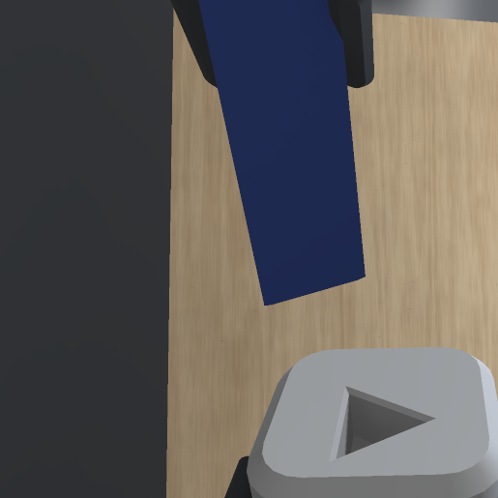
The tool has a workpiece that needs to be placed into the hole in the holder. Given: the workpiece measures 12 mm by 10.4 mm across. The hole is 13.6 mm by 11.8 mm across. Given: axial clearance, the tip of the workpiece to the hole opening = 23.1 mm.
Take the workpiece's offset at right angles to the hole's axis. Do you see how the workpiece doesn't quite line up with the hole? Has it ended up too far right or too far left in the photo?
It's ended up too far left.

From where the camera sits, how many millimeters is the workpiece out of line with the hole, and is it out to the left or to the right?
6 mm, to the left

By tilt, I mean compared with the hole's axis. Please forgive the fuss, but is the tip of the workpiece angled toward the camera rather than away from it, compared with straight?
No

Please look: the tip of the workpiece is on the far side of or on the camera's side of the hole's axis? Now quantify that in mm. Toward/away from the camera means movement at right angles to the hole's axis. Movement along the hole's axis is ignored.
1 mm to the camera's side

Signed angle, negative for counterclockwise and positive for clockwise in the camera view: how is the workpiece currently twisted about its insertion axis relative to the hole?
2°

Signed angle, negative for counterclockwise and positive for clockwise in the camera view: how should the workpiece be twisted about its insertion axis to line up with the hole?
-2°
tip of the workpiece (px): (307, 280)
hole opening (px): (370, 419)
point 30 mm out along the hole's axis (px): (352, 218)
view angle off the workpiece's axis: 58 degrees
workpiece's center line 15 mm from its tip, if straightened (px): (291, 154)
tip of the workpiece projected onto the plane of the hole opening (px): (327, 431)
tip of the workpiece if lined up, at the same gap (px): (357, 271)
